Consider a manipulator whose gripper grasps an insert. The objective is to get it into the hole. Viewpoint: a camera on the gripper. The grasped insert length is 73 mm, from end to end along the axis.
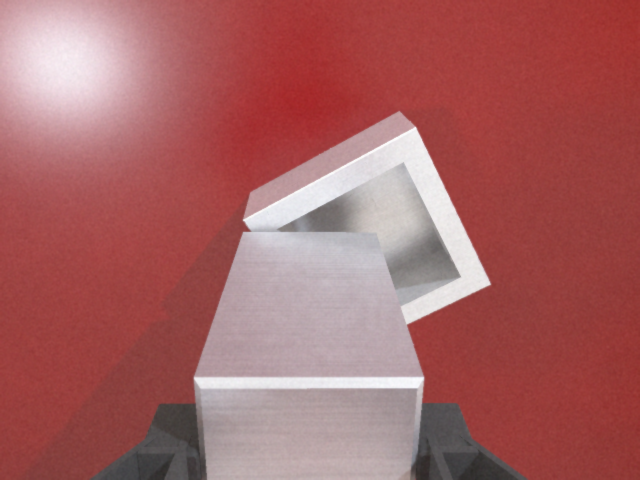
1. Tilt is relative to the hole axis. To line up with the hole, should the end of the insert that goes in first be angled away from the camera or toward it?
toward

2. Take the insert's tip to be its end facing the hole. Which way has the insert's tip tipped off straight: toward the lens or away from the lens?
Away from the lens, by 2°.

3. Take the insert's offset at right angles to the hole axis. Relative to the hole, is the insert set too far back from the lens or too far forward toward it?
Too far back from the lens, 7.6 mm.

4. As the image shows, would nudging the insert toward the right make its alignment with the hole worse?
No

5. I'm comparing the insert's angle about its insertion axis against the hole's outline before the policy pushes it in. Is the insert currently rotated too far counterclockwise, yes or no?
No.

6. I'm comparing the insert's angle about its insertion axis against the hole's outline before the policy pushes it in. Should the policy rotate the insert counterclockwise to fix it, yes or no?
Yes.
